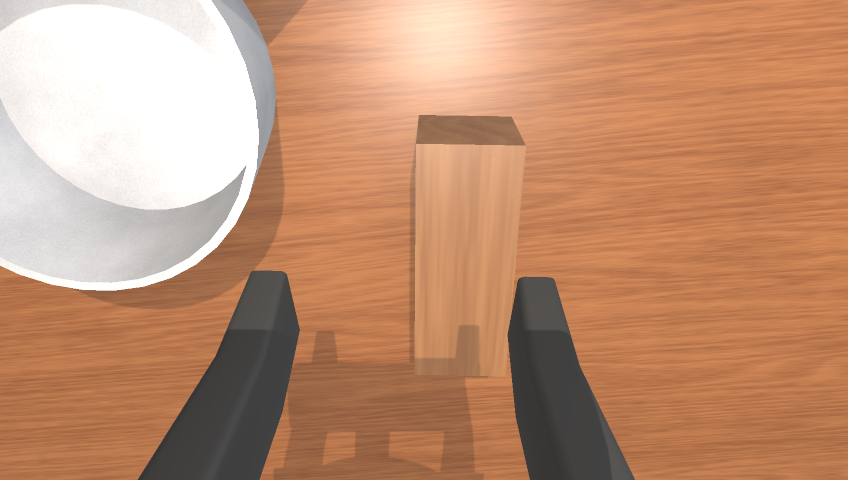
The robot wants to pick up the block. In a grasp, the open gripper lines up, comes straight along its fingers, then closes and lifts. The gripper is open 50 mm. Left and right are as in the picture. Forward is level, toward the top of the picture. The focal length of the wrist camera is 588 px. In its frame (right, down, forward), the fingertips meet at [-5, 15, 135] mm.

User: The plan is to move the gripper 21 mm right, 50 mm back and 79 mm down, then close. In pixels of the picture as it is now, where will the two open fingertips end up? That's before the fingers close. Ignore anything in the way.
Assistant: [404, 309] and [534, 312]

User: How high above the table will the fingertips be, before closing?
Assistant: 60 mm

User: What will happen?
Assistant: The fingers miss it, and close on air.

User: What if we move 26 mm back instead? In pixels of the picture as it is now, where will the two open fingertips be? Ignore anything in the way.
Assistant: [303, 395] and [505, 400]
